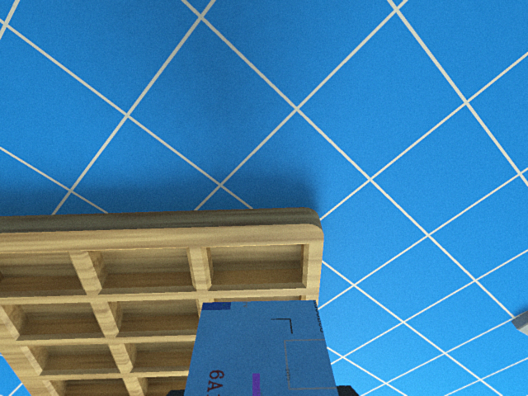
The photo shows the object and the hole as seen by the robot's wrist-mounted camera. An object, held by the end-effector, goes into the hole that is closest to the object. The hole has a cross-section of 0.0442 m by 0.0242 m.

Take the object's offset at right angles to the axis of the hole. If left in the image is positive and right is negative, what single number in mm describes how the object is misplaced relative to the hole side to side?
-1.4 mm
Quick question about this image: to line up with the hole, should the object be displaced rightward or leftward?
It should be displaced leftward.
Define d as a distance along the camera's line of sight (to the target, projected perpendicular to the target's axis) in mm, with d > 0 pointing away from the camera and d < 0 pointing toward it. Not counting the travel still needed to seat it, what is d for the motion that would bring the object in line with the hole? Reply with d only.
-1.6
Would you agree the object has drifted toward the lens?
No
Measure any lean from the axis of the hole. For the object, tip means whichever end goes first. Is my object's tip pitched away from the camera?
Yes.
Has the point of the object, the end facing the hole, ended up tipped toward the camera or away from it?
Away from it
